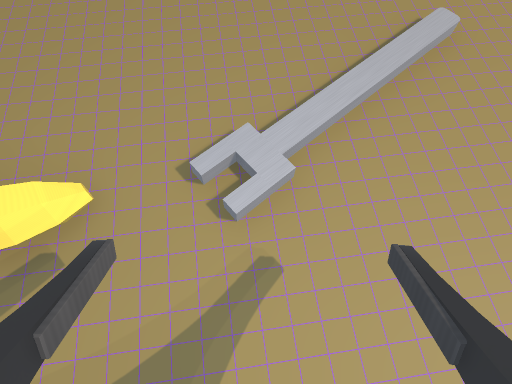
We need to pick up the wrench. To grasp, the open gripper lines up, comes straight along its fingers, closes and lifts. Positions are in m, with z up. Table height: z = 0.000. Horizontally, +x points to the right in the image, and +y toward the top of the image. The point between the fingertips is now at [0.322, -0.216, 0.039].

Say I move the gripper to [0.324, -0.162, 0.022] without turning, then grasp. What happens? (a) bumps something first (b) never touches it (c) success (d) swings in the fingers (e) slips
b
